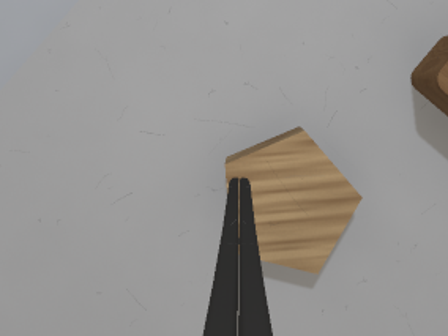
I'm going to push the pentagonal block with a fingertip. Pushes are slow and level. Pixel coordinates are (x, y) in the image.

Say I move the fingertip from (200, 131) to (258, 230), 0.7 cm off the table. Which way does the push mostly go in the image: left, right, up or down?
down

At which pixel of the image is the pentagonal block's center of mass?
(286, 198)

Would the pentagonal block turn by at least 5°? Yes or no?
Yes
